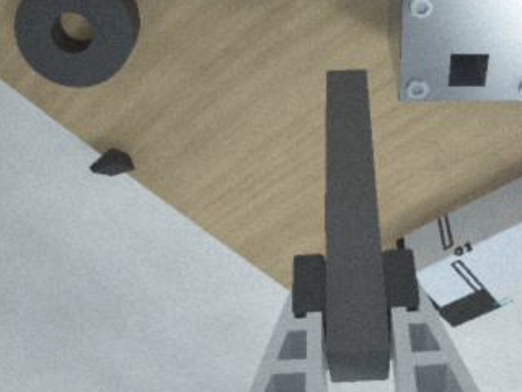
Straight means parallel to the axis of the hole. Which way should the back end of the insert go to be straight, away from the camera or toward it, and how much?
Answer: Toward the camera, 2 degrees.
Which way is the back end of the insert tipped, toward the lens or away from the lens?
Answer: Away from the lens
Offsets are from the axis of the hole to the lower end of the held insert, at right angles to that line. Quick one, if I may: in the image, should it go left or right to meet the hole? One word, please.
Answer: right
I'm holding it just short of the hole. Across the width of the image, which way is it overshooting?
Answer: To the left.
